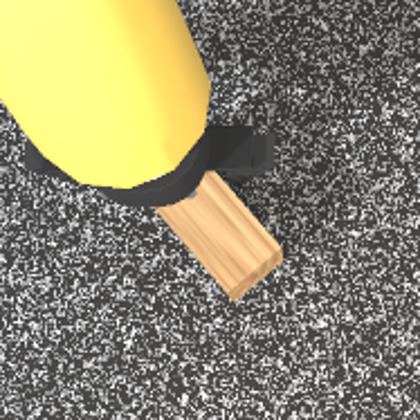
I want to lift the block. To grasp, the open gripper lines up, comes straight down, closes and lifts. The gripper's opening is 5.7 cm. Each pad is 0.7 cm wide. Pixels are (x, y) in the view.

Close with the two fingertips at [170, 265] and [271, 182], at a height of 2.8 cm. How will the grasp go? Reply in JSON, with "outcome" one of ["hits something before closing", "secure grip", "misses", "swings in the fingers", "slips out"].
{"outcome": "secure grip"}
